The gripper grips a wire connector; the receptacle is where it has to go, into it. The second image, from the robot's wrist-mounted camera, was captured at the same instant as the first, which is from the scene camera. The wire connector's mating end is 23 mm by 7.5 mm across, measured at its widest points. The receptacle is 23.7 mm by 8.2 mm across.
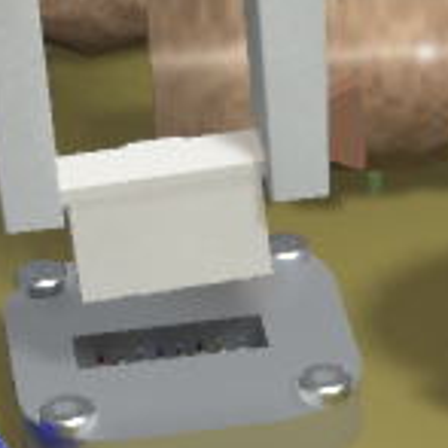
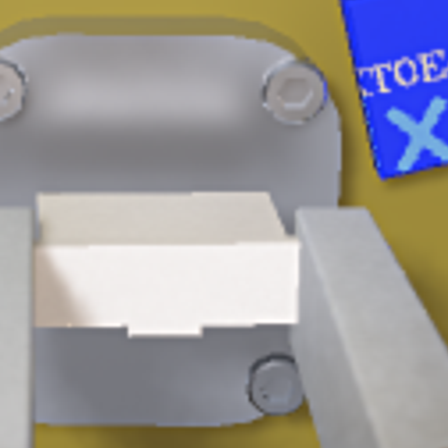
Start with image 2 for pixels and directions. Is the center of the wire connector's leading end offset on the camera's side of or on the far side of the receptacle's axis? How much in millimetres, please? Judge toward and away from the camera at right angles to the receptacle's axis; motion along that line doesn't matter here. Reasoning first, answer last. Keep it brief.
Image 2: leading end at (151, 227), receptacle at (152, 229)
Image 1: leading end at (174, 274), receptacle at (170, 341)
Let g be the gap along the axis, d the offset away from image 2's camera, and s the offset to the right in image 2
s ≈ -0.1 mm
In image 2 it looks -0.2 mm out along the axis: 0.37 g + 0.93 d = -0.2
In image 1 it looks 8.0 mm out along the axis: 0.86 g + 0.49 d - 0.12 s = 8.0
Solving: g = 12.2 mm, d = -5.1 mm
=> 5.1 mm to the camera's side

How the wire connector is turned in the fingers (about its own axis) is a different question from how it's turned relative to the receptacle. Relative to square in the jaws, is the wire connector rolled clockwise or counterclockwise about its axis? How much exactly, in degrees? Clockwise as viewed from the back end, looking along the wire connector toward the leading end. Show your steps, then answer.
Across its leading end, its midline runs from (37, 229) to (265, 226)
Square in the fingers, that would run from (37, 228) to (265, 226)
So it's rolled about 0°
=> 0°

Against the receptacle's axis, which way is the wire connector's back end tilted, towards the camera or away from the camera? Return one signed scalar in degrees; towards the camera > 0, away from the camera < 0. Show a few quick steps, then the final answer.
Leading end at (151, 227)
10 mm back along its center line: (160, 263)
If it were straight, that would be at (157, 265)
The difference has a component of 1.4 px towards the camera
At about 9.69 px/mm, that's 1.4 / 9.69 = 0.1 mm
Its back end leans asin(0.1 / 10) = 1° that way, so its leading end points away from the camera
=> +1

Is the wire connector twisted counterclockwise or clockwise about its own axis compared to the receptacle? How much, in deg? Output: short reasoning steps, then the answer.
Across its leading end, its midline runs from (37, 229) to (265, 226)
Matched to the receptacle, that would run from (37, 227) to (265, 227)
So it's rolled about 1° counterclockwise
=> 1° counterclockwise
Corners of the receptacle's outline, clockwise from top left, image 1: (71, 336), (259, 314), (269, 346), (78, 369)
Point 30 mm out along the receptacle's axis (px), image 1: (148, 123)
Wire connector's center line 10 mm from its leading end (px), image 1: (164, 202)
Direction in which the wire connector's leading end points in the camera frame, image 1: [0.04, 0.77, 0.63]
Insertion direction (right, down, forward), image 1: [0.01, 0.79, 0.61]
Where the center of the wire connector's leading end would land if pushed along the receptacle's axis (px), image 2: (145, 186)
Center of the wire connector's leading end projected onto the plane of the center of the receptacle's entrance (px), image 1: (182, 360)

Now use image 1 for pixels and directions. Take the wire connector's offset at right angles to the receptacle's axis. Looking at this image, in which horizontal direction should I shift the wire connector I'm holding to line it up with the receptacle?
To the left.

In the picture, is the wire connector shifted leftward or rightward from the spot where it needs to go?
It's shifted rightward.
